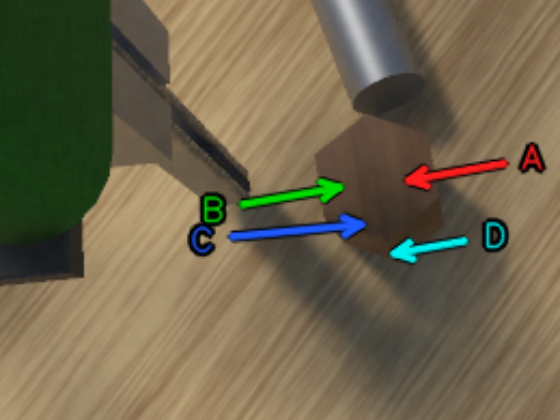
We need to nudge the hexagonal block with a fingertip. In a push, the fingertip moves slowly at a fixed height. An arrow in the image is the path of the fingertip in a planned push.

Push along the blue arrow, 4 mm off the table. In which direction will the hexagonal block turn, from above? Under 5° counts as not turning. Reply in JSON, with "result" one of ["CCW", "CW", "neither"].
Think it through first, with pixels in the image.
The push goes from (232, 236) to (361, 224).
In the image, it goes mostly right.
The center of mass is at (383, 191). Projected to the push's height, it's at (387, 202).
The push's line passes below the center of mass.
Pushing right, below the center of mass, turns it counterclockwise.
Answer: {"result": "CCW"}
